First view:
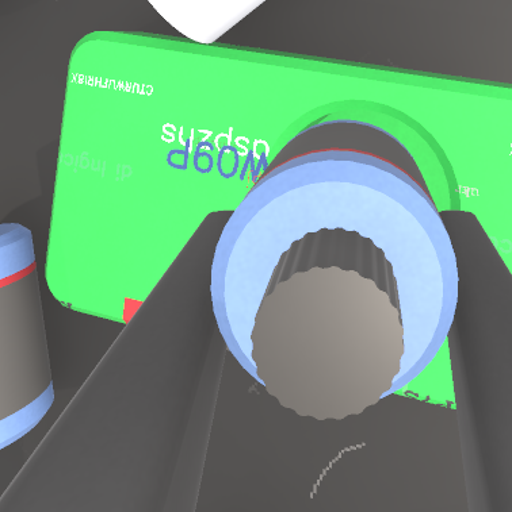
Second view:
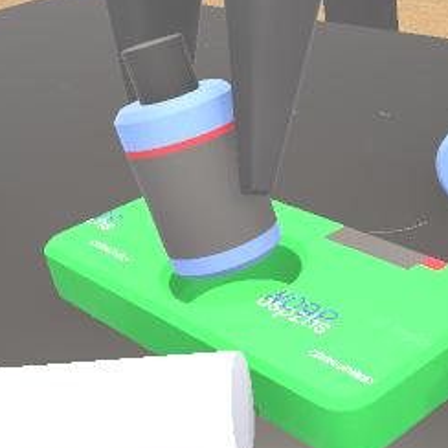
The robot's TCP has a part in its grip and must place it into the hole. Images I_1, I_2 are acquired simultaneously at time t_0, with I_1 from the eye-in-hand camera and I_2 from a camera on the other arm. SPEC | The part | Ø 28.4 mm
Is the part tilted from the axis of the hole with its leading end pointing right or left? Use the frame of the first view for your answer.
left

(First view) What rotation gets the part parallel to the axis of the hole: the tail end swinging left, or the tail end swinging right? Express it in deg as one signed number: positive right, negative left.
-12.9

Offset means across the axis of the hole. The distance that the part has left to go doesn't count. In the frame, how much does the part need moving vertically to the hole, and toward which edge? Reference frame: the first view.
2 mm, toward the bottom edge

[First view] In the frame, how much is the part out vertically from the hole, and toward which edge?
2 mm, toward the top edge
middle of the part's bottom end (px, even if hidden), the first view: [344, 197]
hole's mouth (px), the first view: [356, 202]
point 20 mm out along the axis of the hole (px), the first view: [325, 236]
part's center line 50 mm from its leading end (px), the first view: [329, 326]
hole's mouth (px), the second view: [234, 266]
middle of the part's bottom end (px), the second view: [230, 257]
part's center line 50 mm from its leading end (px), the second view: [156, 57]
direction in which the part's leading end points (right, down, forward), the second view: [0.26, 0.87, 0.42]
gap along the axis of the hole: 4 mm
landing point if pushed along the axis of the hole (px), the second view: [232, 270]
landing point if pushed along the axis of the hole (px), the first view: [349, 192]

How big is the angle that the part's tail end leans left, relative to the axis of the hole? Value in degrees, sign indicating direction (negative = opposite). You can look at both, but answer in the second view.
+8.4

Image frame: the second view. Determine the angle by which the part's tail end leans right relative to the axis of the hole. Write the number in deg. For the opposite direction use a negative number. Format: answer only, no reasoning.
-8.4

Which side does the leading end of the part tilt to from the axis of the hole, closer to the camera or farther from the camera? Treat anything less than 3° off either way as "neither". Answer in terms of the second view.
closer

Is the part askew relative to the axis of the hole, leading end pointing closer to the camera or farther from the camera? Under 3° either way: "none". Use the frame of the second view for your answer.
closer

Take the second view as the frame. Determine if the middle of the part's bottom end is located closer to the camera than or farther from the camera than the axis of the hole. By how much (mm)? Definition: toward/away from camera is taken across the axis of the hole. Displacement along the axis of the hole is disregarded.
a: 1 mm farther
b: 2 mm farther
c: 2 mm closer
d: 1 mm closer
c

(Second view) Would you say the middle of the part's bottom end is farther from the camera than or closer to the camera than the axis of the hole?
closer
